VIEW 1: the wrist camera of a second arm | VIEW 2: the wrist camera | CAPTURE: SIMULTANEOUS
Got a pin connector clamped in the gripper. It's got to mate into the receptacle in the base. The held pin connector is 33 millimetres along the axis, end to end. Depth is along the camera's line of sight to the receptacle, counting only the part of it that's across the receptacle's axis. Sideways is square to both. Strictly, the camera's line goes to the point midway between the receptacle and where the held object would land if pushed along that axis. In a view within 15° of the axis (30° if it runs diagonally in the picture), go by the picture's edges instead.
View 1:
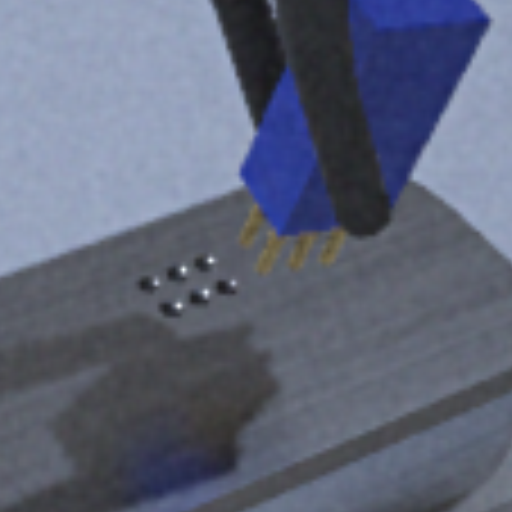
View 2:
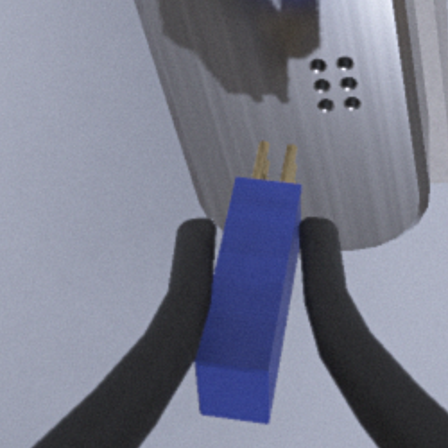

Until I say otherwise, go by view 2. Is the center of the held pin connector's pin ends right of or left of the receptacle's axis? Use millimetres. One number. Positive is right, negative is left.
-6
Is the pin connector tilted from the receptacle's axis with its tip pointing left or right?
right
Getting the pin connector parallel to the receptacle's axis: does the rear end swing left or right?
right
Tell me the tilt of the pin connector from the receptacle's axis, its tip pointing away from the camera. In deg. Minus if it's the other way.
-4
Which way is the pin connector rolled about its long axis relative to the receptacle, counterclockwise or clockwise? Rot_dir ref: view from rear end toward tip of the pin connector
clockwise
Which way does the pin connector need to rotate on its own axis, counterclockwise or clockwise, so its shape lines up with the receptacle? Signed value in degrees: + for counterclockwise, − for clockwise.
10
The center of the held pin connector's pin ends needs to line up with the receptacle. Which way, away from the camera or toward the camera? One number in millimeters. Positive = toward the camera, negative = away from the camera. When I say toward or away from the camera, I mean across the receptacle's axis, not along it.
5
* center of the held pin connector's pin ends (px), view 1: (285, 250)
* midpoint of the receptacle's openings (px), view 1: (187, 285)
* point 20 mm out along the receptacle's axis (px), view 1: (229, 139)
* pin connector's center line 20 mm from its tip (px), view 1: (357, 103)
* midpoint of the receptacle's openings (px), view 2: (335, 84)
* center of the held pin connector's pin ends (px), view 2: (278, 164)
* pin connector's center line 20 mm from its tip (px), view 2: (252, 293)
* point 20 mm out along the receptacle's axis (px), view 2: (328, 197)
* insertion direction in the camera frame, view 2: [0.09, -0.69, 0.72]
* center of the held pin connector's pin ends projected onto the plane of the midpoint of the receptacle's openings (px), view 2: (284, 107)
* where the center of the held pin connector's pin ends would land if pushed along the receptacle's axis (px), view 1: (261, 325)
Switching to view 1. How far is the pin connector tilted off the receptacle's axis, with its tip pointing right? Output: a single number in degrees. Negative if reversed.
-6
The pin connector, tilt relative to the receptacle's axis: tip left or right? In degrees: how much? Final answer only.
6° left
